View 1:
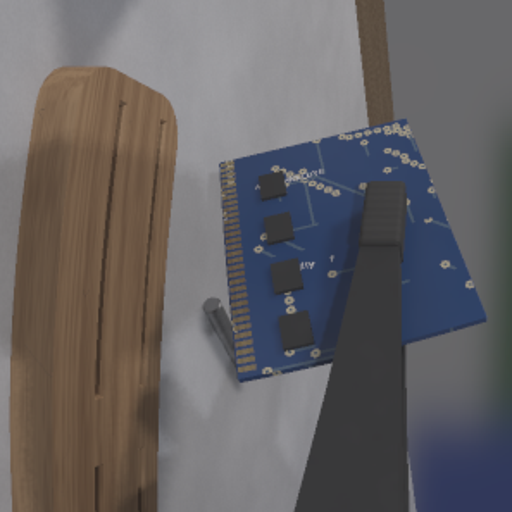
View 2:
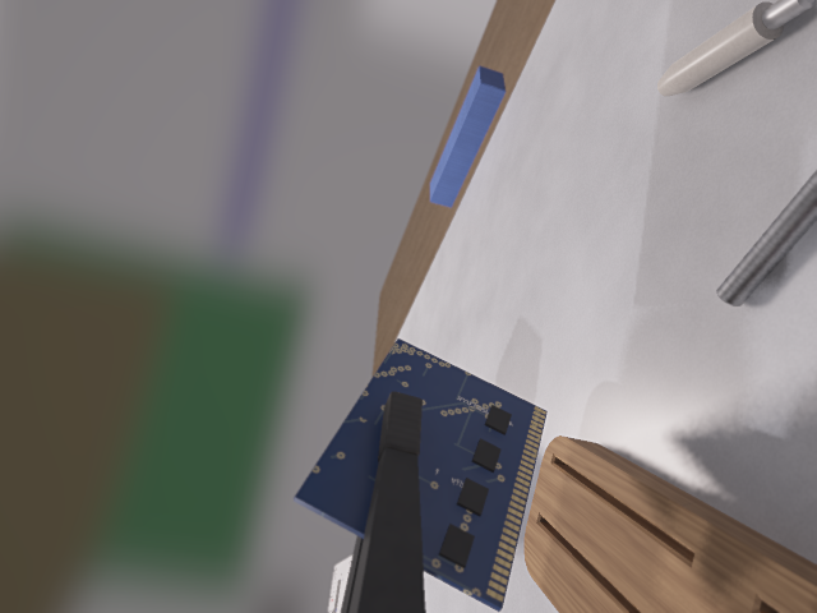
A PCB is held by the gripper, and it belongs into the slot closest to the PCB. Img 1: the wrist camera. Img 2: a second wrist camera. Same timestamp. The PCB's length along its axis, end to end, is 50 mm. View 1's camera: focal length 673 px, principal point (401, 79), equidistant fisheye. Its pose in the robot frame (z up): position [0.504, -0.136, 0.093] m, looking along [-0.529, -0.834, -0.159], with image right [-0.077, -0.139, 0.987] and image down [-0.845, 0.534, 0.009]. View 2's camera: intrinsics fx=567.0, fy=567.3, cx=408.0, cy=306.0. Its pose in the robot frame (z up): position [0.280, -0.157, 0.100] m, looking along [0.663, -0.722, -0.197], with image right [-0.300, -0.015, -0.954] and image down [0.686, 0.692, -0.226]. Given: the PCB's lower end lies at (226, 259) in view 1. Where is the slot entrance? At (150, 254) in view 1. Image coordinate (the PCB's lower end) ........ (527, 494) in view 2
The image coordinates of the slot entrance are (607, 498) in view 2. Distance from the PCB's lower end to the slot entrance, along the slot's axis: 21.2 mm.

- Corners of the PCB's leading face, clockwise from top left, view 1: (219, 165), (220, 170), (239, 378), (236, 374)
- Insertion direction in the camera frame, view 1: [-0.99, -0.01, 0.16]
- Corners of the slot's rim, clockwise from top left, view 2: (554, 456), (689, 551), (687, 561), (552, 463)
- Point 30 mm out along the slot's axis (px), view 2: (499, 478)
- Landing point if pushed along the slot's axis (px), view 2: (602, 507)
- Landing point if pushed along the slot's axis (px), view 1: (144, 249)
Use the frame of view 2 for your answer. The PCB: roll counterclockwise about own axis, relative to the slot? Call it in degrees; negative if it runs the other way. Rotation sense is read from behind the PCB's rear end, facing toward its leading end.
-37
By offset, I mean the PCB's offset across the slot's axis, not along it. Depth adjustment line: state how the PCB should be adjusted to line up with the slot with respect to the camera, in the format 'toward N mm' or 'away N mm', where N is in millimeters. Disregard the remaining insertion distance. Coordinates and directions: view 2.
toward 1.8 mm
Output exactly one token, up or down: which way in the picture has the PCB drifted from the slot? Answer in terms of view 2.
down
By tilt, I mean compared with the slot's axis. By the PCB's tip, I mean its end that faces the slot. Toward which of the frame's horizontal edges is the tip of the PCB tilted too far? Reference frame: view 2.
Toward the bottom edge
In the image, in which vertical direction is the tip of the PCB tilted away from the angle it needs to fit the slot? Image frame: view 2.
Down
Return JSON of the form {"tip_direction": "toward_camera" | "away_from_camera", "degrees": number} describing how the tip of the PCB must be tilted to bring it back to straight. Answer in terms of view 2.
{"tip_direction": "away_from_camera", "degrees": 14}
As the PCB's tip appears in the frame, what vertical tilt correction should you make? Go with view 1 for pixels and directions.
Tip tilted up
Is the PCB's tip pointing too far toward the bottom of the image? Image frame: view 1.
Yes
